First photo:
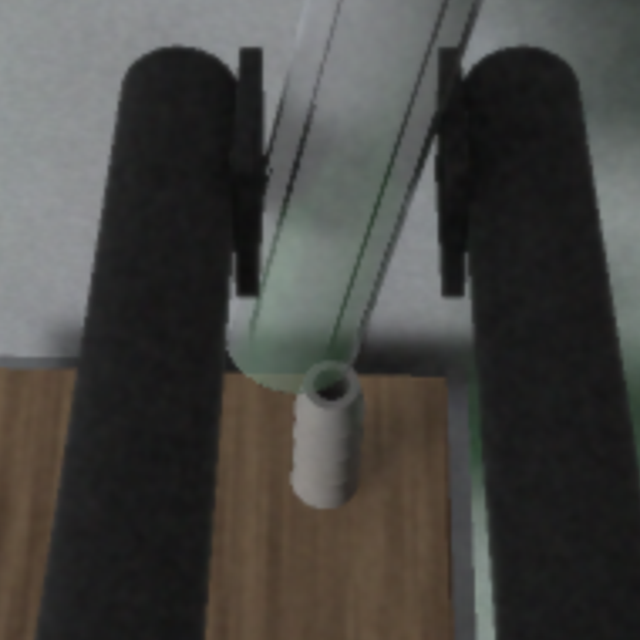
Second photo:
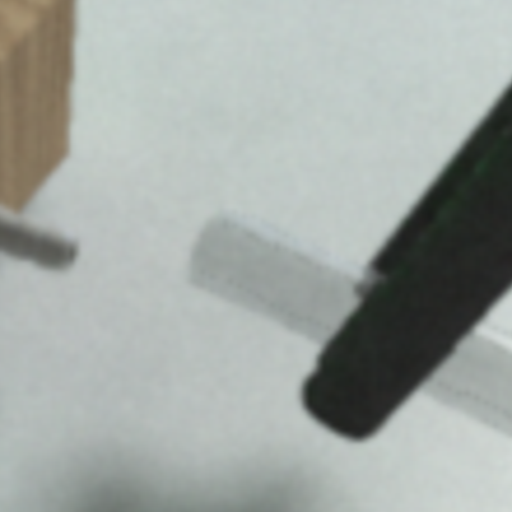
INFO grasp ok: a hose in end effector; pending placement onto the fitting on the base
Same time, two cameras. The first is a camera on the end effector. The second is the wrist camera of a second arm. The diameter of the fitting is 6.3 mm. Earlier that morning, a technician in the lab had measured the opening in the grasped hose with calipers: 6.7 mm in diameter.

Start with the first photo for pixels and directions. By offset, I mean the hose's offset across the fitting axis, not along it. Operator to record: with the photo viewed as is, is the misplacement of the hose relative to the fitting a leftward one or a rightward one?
Leftward
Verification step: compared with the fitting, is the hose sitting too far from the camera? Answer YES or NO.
NO
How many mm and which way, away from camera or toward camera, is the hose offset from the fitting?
6 mm toward the camera.
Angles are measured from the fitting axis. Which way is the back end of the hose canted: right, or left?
It's canted right.
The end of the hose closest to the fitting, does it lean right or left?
It leans left.
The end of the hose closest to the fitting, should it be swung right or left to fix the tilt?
It should be swung right.
